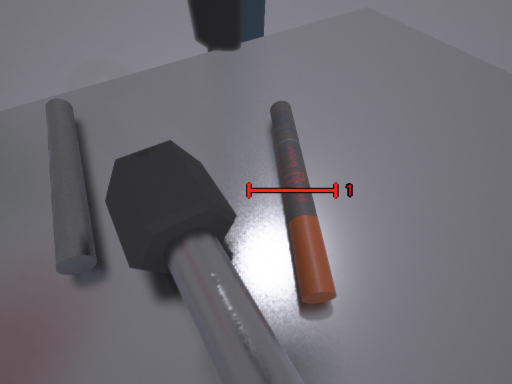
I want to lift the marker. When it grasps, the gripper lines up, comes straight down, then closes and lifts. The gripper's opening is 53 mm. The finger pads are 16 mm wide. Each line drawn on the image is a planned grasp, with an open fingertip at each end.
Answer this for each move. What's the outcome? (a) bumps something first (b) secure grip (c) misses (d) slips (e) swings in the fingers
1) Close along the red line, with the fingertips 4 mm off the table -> b
